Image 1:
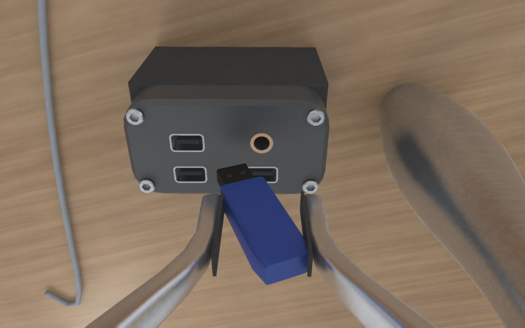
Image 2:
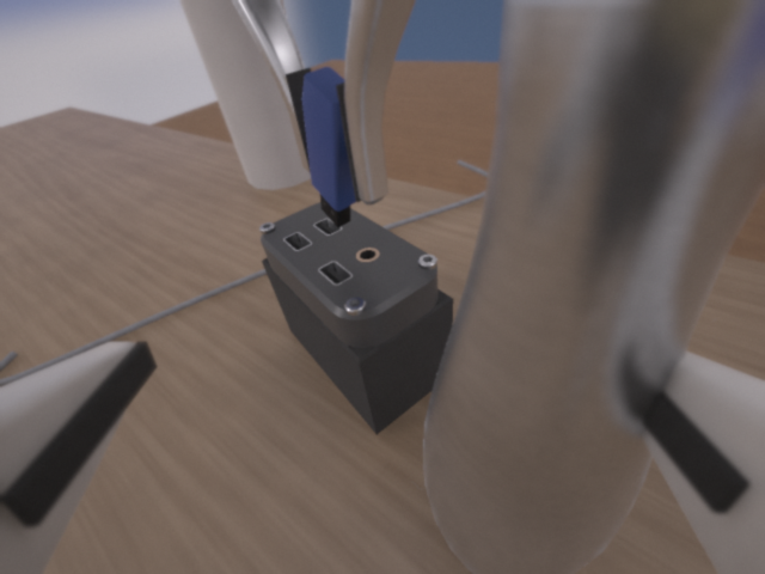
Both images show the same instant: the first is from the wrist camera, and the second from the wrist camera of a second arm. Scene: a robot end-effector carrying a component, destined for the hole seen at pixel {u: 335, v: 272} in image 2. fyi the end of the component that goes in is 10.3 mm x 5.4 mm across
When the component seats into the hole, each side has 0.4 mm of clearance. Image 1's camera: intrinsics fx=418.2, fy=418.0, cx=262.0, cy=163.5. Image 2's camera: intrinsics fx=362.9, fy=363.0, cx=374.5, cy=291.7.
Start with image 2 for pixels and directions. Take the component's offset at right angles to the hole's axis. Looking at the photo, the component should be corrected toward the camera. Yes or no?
Yes

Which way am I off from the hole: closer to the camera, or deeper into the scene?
Deeper into the scene.

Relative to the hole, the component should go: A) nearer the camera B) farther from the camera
A

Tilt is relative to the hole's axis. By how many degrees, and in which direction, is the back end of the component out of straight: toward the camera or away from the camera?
22°, toward the camera

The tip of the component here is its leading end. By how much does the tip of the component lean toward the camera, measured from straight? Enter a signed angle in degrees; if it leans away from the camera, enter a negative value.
-22°

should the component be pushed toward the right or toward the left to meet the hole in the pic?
toward the left

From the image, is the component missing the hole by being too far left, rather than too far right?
No

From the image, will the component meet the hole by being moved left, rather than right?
Yes

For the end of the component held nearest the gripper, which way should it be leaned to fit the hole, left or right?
left

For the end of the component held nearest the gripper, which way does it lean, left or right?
right

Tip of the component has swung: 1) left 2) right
1
